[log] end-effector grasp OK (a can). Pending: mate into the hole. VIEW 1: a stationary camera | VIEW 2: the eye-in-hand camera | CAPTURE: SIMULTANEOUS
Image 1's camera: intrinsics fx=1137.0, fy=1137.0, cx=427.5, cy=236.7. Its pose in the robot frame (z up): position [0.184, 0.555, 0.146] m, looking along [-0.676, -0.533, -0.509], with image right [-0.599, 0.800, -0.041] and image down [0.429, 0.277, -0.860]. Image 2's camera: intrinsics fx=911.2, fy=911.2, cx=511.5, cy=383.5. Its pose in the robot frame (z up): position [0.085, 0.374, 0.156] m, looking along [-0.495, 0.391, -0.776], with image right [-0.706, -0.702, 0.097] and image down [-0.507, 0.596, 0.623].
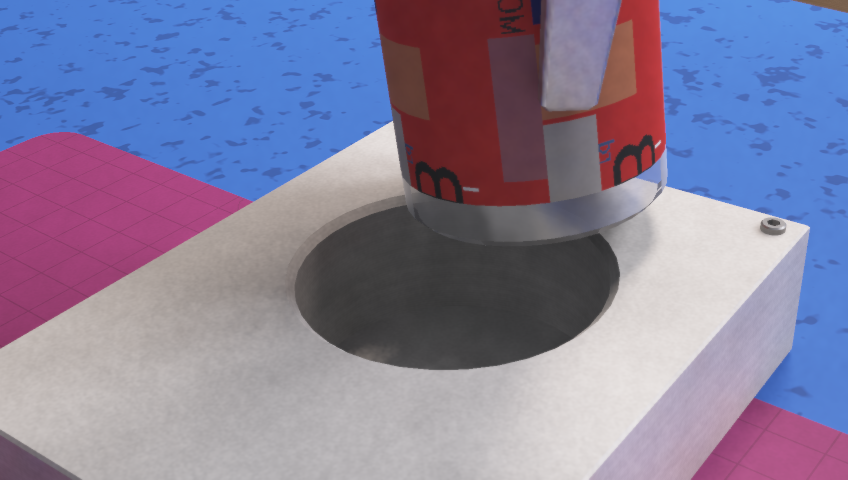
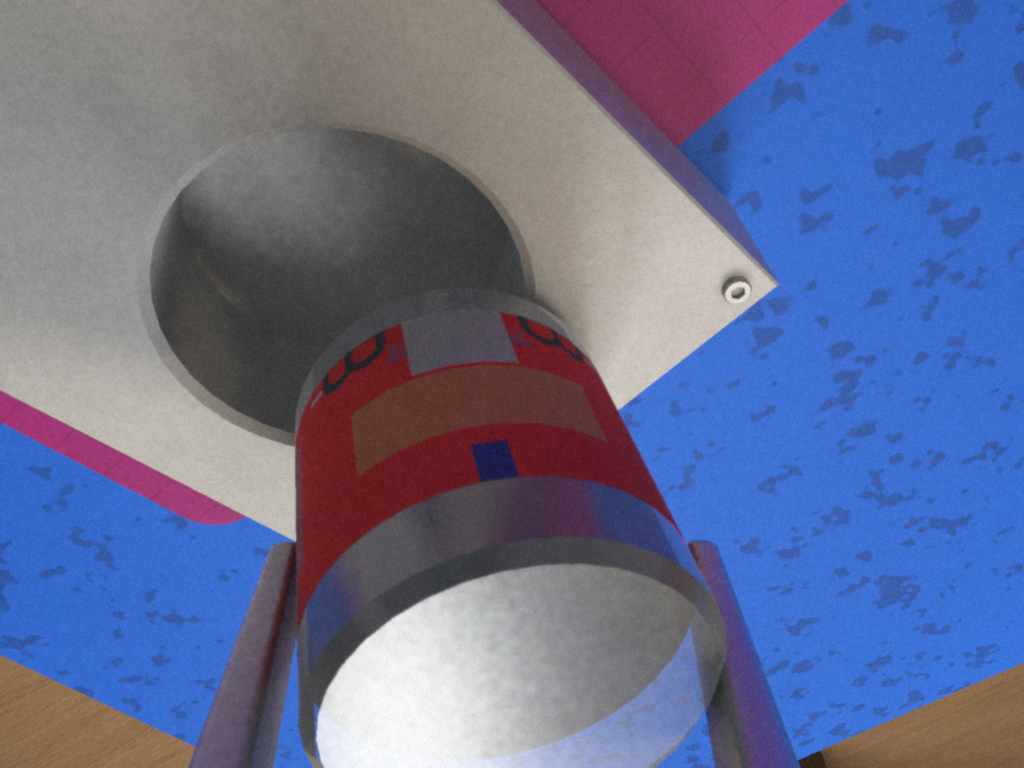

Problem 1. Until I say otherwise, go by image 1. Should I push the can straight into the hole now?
Not yet. Swing the can's back end 6 degrees right and 5 degrees closer to the camera, pivoting on its leading end. Move the can 17 mm left and 20 mm closer to the camera. Then slide it straight in.
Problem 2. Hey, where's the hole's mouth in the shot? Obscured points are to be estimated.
(451, 268)
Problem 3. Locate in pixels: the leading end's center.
(535, 192)
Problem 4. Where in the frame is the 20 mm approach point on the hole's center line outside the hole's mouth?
(448, 175)
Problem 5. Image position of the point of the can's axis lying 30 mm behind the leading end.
(520, 49)
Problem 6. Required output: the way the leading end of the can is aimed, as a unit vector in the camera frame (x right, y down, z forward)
[0.13, 0.90, 0.42]
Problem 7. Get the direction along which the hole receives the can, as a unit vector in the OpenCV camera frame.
[0.04, 0.86, 0.51]
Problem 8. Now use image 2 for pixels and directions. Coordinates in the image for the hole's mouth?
(342, 309)
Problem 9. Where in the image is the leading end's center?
(450, 417)
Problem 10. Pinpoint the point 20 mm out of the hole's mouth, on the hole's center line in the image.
(335, 385)
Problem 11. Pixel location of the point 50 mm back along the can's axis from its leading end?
(506, 641)
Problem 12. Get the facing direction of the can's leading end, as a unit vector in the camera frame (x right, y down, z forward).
[-0.20, -0.55, 0.81]
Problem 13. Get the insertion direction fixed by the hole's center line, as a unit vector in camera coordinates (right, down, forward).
[-0.10, -0.62, 0.78]
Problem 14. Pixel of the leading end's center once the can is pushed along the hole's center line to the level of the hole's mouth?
(449, 397)
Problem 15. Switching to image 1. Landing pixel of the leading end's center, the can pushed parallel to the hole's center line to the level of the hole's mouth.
(535, 215)
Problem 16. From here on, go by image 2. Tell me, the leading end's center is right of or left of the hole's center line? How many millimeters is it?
right, 18 mm
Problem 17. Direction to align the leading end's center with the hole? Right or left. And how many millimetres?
left, 18 mm
